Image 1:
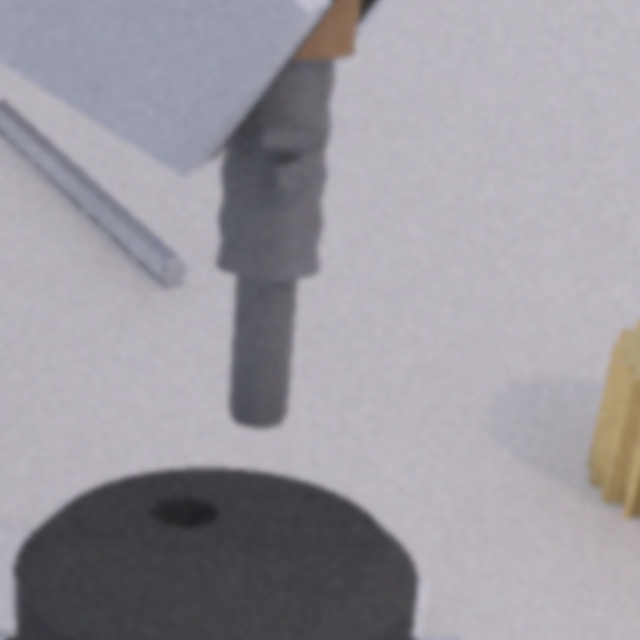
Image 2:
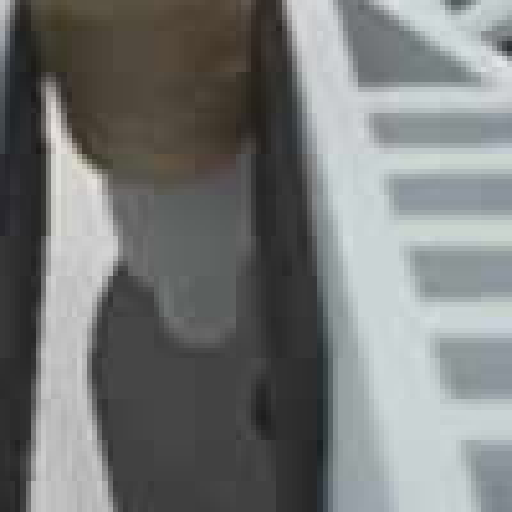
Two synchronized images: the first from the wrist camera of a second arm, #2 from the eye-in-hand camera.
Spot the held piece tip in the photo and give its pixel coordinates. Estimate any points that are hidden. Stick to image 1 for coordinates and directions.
(257, 419)

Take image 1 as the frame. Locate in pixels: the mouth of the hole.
(184, 512)

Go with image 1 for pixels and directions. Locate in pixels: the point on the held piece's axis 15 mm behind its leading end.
(270, 226)

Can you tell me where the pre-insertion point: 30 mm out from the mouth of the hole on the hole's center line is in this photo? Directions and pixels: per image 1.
(194, 115)

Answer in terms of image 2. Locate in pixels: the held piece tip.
(202, 314)

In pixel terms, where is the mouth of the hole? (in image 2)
(294, 407)

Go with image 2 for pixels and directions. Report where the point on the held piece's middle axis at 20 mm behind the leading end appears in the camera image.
(172, 163)

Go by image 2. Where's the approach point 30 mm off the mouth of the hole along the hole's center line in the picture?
(290, 190)

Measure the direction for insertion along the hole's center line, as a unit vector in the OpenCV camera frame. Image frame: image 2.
[0.06, 0.52, 0.85]

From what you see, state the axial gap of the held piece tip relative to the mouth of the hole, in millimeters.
6.6 mm

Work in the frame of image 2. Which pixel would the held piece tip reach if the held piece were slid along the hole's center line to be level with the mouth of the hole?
(206, 357)

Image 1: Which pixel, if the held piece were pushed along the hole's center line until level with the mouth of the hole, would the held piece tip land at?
(253, 496)

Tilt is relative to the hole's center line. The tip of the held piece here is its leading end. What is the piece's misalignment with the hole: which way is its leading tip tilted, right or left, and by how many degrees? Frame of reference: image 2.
Right, 2 degrees

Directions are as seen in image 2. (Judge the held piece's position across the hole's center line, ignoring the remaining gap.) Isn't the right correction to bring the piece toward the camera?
Yes

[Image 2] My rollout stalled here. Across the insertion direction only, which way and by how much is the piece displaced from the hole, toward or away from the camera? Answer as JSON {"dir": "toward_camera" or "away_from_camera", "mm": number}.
{"dir": "away_from_camera", "mm": 3.6}
